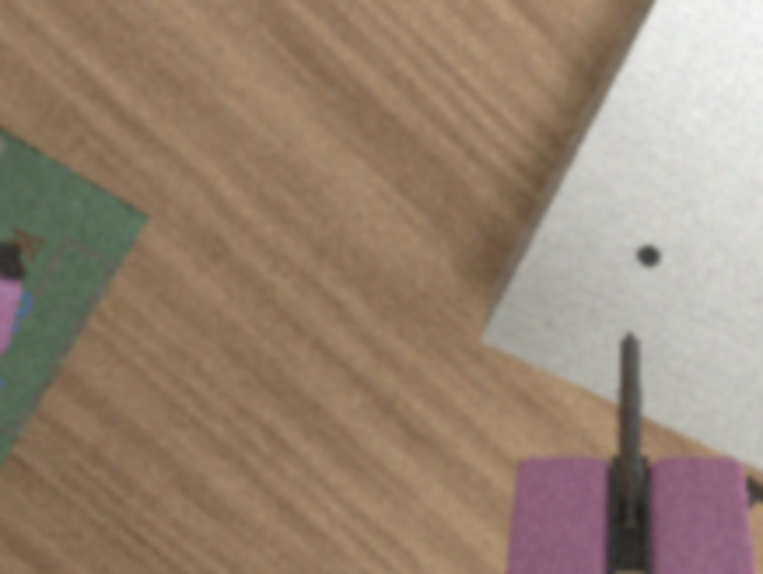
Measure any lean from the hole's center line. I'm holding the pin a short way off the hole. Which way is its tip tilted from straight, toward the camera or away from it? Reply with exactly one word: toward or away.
toward
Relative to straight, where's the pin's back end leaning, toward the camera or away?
It's leaning away from the camera.
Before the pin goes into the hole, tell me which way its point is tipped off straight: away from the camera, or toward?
Toward
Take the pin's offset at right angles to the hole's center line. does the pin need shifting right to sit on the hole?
yes
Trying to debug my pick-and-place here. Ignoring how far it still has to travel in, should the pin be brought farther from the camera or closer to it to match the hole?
Farther
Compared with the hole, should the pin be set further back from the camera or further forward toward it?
Further back
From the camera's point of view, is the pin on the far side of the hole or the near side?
The near side
